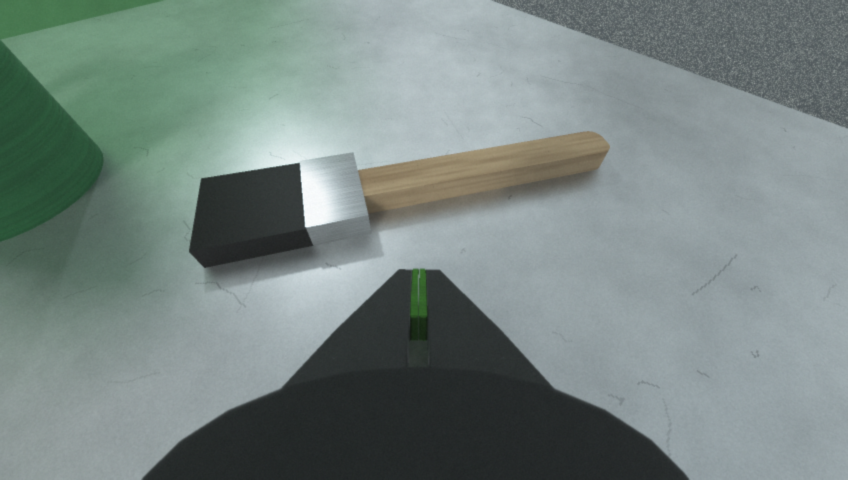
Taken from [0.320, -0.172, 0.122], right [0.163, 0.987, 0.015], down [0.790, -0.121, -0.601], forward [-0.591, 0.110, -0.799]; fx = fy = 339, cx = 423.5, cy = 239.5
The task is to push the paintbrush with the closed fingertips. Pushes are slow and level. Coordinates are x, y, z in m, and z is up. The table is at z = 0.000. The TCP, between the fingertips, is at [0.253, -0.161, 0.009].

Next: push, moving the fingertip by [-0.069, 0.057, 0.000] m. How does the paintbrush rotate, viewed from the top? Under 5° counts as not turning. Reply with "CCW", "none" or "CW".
CCW
